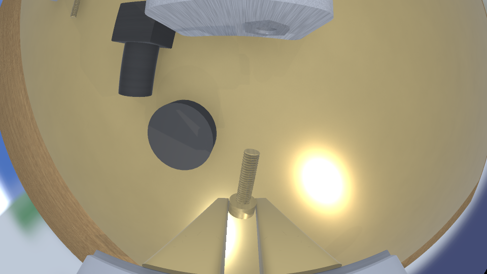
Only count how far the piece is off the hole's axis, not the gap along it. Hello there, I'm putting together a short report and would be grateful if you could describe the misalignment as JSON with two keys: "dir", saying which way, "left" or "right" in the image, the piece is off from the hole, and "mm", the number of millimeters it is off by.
{"dir": "left", "mm": 3.1}
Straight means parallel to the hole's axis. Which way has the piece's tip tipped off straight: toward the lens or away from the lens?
Away from the lens, by 4°.
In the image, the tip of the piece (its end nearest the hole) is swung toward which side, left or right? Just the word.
right
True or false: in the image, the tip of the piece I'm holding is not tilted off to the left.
True
